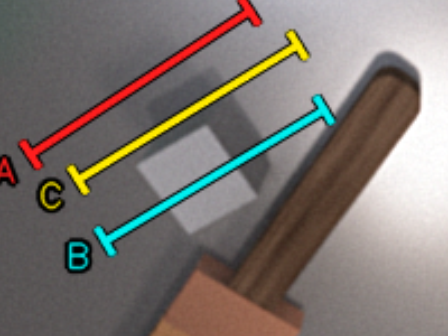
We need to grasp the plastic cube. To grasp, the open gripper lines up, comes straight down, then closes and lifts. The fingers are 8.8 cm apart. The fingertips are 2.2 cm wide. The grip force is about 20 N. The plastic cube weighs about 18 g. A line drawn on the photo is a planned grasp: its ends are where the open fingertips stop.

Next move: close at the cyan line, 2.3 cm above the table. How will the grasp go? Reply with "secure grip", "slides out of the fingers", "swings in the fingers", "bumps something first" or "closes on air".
secure grip
